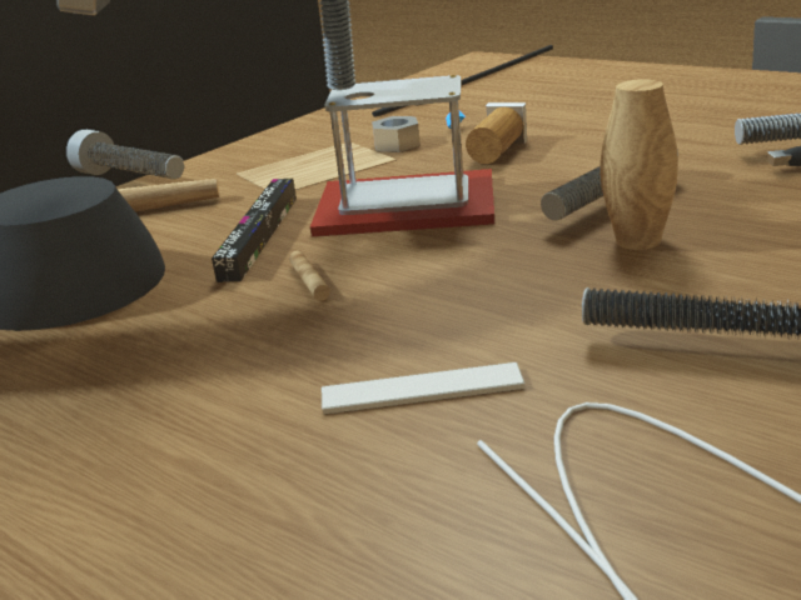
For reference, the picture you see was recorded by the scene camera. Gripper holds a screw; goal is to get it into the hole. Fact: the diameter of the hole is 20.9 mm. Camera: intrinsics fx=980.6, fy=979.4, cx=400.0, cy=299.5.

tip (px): (341, 85)
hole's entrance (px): (359, 95)
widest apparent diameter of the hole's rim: 30 px
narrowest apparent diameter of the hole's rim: 7 px
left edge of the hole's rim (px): (344, 97)
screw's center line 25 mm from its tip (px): (338, 50)
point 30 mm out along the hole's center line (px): (354, 52)
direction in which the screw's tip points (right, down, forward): [0.05, 0.84, 0.54]
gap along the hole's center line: 0.0072 m
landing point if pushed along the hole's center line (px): (342, 95)
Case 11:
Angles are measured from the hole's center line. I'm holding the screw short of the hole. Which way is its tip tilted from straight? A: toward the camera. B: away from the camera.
B
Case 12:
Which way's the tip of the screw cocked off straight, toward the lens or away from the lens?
Away
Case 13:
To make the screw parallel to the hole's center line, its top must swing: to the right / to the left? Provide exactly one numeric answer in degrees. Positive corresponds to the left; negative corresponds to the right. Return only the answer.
+2
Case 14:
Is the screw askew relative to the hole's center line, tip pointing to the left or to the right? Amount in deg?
2° left
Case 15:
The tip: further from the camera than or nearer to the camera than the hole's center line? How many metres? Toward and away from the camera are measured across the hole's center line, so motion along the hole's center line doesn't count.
Unclear from this view: somewhere between 0.0020 m nearer and 0.0130 m further. A closer look or another angle would help.
